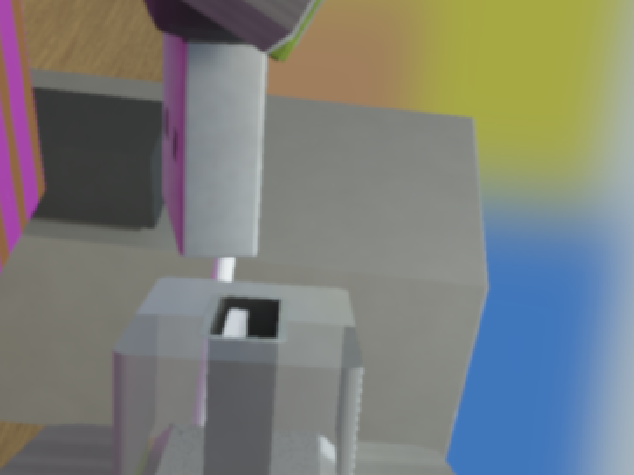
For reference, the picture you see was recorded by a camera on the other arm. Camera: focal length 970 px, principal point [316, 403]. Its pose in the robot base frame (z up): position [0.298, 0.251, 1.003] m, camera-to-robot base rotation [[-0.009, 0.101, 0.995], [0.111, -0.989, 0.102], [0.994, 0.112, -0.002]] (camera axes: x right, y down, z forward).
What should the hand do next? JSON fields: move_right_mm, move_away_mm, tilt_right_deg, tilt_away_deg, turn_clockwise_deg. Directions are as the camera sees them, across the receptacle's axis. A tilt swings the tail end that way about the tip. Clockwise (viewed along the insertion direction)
{"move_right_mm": 3.1, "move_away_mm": 10.1, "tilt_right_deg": 0, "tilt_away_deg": 9, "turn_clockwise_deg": 13}

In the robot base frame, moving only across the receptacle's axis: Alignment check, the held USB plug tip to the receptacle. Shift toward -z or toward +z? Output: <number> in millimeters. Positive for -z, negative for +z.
-1.9

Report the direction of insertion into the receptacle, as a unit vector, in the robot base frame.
[0.42, -0.91, 0.03]

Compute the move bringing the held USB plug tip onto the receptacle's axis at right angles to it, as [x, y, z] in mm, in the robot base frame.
[9.4, 4.5, 1.9]
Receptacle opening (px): [247, 316]
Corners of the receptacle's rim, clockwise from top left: [221, 295], [281, 299], [277, 340], [207, 335]
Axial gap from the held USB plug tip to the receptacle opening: 8.3 mm
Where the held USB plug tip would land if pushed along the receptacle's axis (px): [201, 352]
